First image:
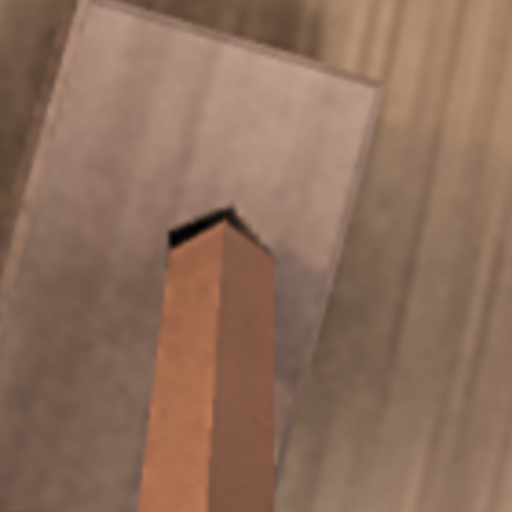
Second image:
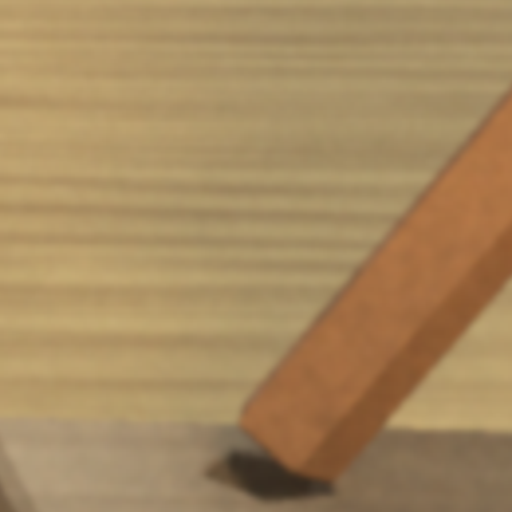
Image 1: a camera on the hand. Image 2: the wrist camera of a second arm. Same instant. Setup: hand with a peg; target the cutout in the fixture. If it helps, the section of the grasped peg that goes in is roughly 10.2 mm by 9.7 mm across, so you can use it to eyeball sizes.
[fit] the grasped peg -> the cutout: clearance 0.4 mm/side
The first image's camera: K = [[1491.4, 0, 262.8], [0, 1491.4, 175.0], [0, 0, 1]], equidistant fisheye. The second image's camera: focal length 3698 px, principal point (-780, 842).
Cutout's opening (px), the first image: (217, 262)
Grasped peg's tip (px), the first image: (221, 267)
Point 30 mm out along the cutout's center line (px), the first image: (288, 282)
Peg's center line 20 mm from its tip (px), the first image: (213, 382)
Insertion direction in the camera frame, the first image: [-0.22, 0.00, 0.98]
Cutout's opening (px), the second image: (270, 475)
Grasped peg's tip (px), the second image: (279, 447)
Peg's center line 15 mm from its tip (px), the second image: (401, 305)
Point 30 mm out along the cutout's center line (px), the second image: (336, 124)
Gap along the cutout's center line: 0.0025 m
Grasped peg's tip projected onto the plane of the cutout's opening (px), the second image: (274, 475)
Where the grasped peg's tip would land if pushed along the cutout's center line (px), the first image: (216, 266)
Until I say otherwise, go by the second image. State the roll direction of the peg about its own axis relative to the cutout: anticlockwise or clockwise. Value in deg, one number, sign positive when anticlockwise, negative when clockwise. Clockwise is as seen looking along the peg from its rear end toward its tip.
14
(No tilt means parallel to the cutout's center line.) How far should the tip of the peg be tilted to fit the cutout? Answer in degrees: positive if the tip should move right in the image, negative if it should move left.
+29°
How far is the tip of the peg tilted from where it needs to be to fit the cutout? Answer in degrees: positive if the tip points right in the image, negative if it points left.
-29°
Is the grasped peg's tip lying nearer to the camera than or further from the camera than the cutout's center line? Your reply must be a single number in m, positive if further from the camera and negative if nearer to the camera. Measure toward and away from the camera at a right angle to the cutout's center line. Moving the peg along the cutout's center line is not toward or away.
0.0001
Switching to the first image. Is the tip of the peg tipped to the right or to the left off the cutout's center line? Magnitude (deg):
12 degrees right
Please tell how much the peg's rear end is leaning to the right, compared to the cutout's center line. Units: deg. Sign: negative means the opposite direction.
-12
